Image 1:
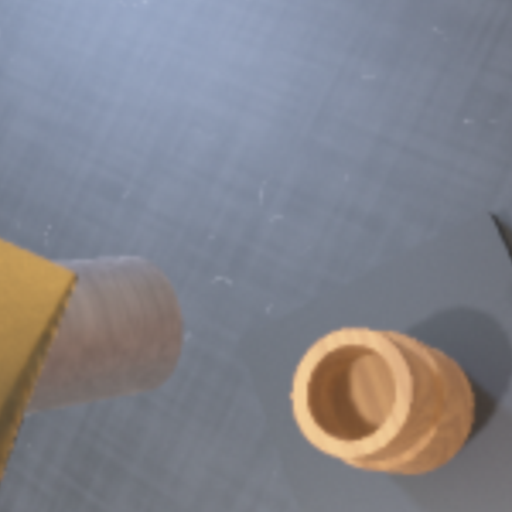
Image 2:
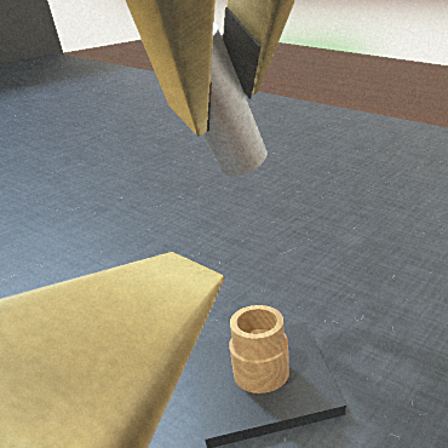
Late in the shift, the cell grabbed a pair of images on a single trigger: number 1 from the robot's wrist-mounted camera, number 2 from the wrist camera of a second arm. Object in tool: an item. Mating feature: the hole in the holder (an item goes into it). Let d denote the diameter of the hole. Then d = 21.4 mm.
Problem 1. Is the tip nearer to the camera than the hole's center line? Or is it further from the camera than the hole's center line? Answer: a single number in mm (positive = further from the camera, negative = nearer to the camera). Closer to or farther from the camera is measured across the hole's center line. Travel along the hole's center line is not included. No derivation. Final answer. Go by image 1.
-0.3

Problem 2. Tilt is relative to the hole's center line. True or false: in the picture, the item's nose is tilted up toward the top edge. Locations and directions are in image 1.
True

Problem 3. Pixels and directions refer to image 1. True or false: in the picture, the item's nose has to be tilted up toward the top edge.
False

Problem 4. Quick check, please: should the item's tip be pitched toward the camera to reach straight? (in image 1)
No

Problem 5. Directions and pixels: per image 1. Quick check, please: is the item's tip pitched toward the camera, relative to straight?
Yes

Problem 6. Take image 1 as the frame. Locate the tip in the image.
(136, 324)

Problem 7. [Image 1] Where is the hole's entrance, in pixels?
(350, 392)

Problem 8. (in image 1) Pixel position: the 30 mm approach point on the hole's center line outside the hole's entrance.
(289, 374)

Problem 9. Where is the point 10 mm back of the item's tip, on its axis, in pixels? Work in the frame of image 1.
(84, 330)

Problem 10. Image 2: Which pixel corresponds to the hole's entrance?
(256, 321)

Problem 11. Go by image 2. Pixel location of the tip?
(243, 159)

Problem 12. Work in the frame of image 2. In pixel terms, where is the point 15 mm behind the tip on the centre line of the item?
(228, 125)

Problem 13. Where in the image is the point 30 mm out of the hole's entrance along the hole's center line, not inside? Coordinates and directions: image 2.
(252, 272)

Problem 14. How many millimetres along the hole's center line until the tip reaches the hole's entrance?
83.1 mm

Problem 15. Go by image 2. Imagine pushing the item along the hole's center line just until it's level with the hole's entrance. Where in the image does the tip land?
(258, 320)

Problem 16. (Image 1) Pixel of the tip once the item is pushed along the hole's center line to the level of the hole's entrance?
(353, 389)
